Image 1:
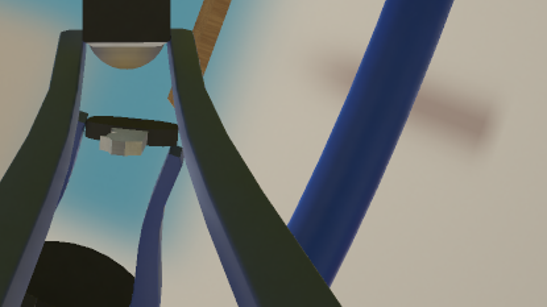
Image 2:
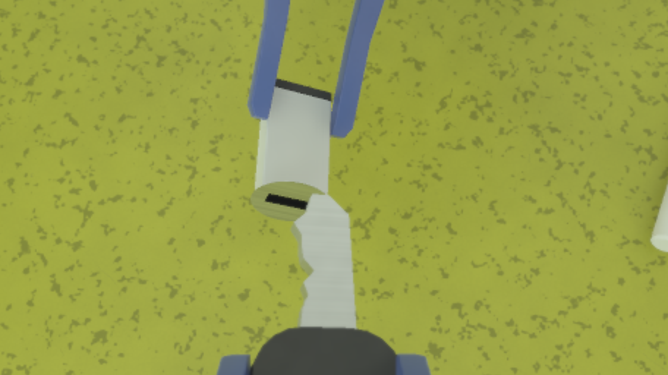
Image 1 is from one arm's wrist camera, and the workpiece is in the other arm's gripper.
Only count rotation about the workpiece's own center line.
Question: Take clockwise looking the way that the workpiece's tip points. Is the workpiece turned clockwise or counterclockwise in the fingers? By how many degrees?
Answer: Clockwise, 14°
